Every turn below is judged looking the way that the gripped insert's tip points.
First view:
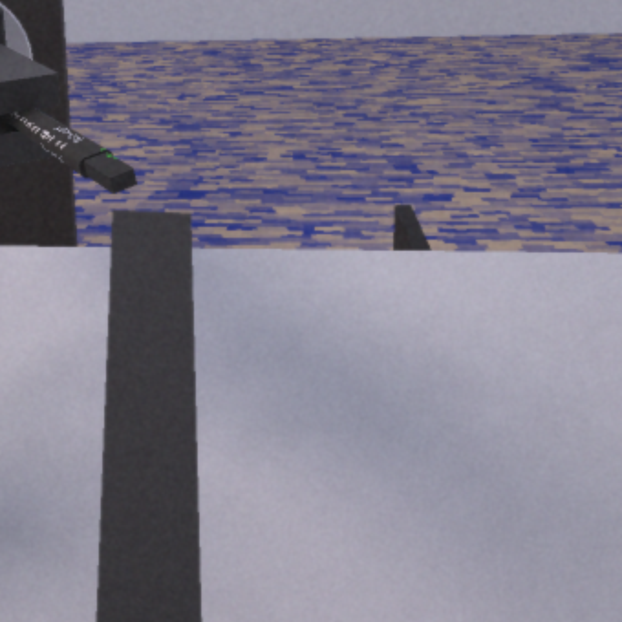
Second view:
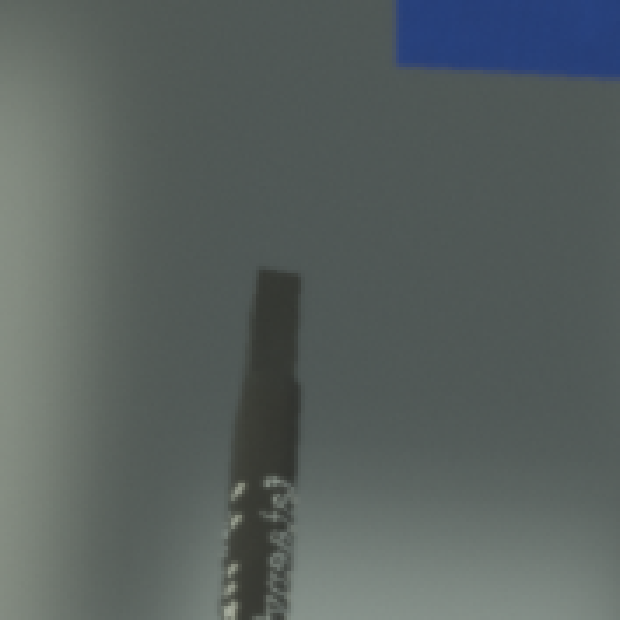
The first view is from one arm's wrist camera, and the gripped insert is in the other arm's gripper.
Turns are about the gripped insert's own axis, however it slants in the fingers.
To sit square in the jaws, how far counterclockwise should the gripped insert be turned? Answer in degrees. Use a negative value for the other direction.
10
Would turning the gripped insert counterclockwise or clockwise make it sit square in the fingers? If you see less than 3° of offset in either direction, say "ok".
Counterclockwise
